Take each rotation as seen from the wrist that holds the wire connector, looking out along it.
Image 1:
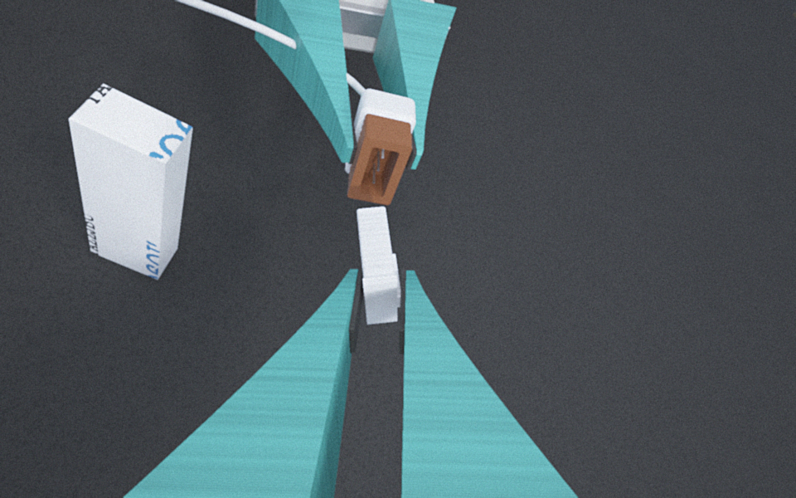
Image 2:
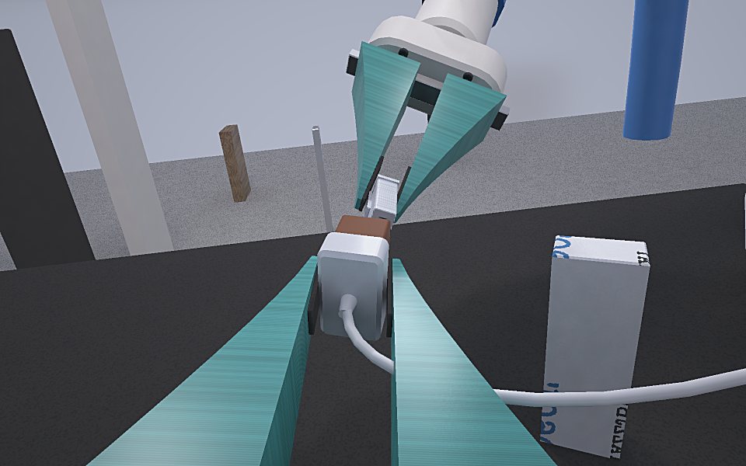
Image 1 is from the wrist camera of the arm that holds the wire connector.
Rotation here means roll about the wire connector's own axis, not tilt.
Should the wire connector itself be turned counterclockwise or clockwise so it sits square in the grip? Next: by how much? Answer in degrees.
0.2° counterclockwise
